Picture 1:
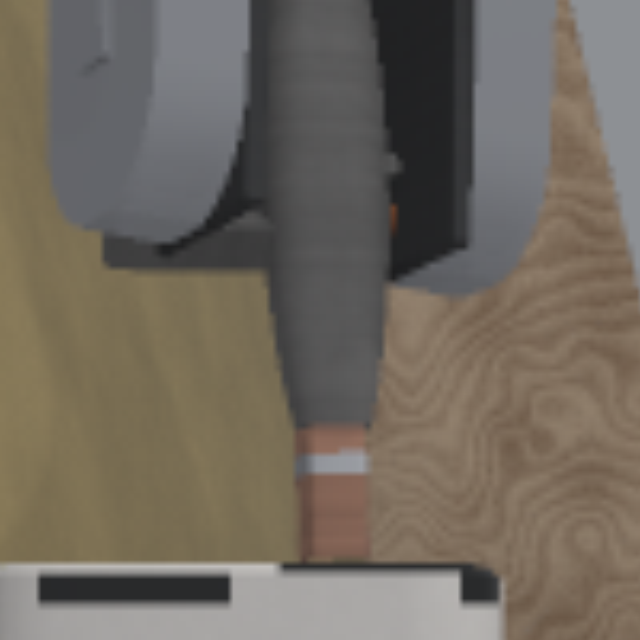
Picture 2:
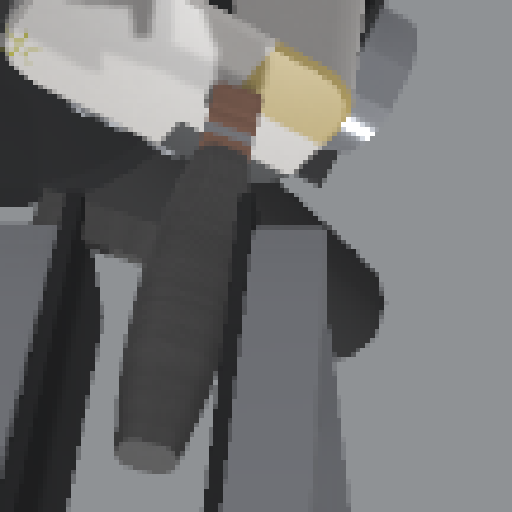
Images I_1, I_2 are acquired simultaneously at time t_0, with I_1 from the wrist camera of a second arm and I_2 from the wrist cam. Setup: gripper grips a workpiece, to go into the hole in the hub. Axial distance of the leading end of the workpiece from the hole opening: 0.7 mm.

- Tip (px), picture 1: (337, 559)
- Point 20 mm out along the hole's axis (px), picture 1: (337, 197)
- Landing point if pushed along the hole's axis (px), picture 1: (337, 571)
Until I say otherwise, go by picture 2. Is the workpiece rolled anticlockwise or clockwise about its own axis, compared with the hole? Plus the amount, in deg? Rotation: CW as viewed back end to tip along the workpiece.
Hard to tell from this view: probably between 6° clockwise and 27° anticlockwise. A closer look or another angle would help.
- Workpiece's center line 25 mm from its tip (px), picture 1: (320, 99)
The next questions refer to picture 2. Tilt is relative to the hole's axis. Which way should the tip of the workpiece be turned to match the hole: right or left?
Left
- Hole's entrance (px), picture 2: (229, 102)
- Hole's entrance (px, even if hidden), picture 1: (336, 570)
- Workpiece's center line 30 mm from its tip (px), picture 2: (159, 404)
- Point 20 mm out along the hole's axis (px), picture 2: (190, 297)
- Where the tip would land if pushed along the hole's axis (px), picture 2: (237, 92)
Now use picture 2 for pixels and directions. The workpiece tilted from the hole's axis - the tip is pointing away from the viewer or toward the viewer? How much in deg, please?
Away, 1°
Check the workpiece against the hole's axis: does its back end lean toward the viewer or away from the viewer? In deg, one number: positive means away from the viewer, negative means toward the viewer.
-1
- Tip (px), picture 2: (236, 98)
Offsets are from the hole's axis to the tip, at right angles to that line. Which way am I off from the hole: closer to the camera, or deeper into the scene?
Closer to the camera.
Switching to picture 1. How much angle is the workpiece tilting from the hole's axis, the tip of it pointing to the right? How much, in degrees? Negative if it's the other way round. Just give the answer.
2
